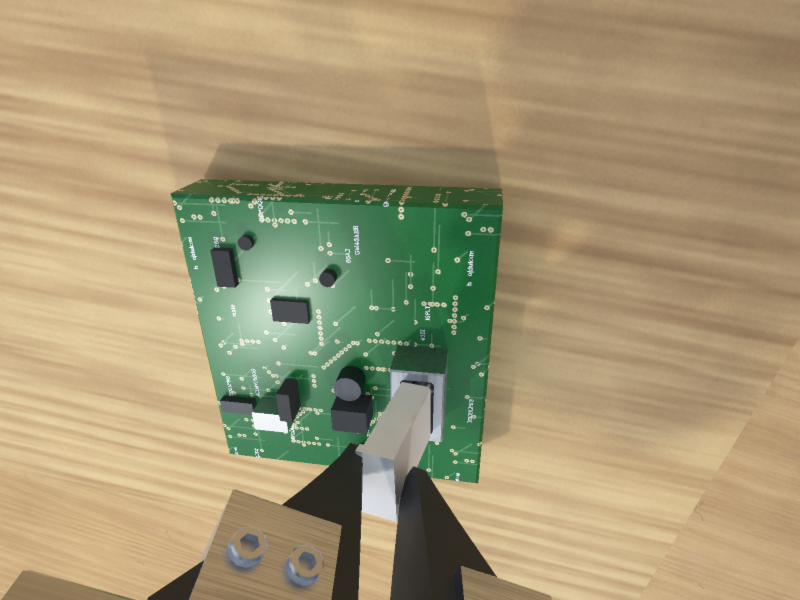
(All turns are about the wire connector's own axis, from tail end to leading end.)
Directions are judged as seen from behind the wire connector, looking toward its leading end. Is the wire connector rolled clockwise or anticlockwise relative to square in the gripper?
anticlockwise
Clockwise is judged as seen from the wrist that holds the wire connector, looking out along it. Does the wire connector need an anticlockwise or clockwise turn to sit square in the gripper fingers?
clockwise
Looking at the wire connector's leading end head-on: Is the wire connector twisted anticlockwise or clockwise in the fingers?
clockwise
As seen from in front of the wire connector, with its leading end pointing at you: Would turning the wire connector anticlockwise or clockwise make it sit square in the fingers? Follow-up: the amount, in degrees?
29° anticlockwise
